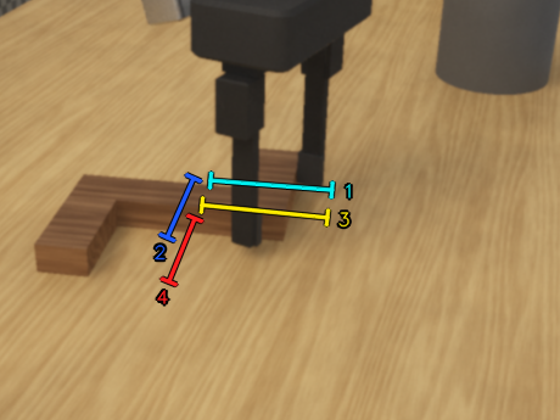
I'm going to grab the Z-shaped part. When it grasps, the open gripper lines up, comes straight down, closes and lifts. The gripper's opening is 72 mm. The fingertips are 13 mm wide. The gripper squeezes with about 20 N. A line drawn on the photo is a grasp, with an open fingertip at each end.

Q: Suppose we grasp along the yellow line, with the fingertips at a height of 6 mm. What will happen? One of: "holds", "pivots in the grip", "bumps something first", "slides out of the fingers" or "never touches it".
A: bumps something first
